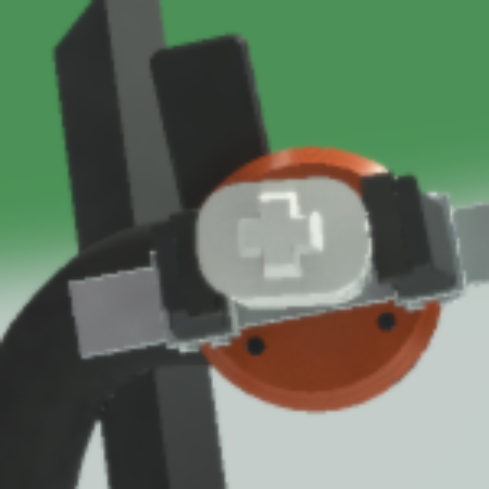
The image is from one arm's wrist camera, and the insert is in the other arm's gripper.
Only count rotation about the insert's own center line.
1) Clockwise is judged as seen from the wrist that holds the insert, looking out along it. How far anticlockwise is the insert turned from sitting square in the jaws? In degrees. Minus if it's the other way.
8
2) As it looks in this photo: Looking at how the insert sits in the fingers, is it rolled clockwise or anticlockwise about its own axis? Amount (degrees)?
8° clockwise
